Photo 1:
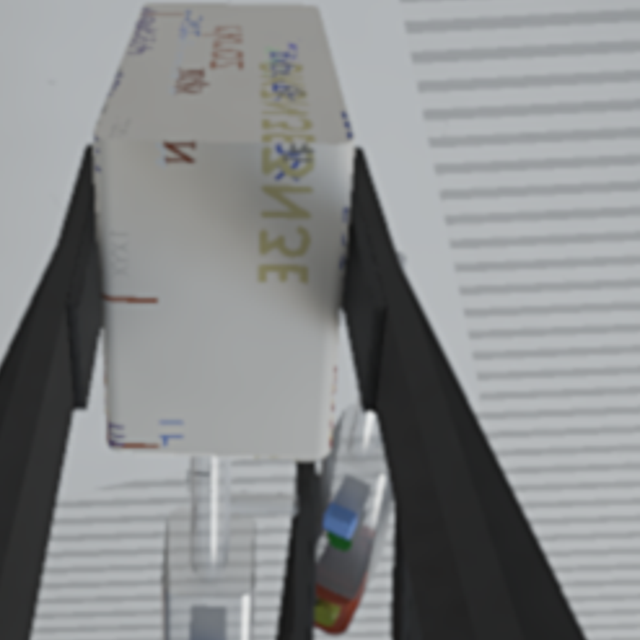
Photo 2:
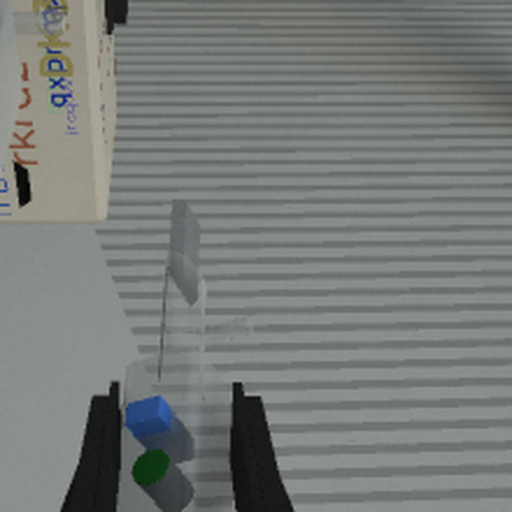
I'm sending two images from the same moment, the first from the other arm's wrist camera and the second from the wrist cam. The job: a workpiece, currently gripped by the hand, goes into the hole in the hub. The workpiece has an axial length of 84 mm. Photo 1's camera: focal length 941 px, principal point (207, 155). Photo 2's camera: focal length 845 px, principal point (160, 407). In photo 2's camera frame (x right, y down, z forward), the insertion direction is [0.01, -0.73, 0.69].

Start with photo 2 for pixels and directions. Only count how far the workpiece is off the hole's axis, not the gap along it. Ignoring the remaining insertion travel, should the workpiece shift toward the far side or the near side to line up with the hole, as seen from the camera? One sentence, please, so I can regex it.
It should shift toward the near side.
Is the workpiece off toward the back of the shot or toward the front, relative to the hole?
Toward the back
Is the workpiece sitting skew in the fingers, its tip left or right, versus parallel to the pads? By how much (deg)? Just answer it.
right, 2.2 degrees
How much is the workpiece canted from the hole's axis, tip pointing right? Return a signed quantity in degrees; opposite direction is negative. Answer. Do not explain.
1.5
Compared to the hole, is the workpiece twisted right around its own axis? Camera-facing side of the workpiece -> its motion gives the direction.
no
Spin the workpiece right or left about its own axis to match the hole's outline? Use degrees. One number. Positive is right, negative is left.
25.9
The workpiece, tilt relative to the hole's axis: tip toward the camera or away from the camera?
toward
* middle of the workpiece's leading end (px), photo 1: (396, 264)
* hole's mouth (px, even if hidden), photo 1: (218, 269)
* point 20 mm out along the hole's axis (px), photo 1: (217, 371)
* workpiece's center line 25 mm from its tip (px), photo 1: (376, 378)
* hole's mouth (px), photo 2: (23, 184)
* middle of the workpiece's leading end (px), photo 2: (188, 214)
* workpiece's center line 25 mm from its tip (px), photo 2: (183, 314)
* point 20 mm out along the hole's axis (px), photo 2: (8, 252)
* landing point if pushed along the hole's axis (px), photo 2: (188, 210)
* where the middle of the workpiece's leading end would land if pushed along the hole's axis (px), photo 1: (396, 257)
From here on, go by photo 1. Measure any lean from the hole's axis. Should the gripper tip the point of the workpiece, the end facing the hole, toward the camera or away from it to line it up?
Away from it
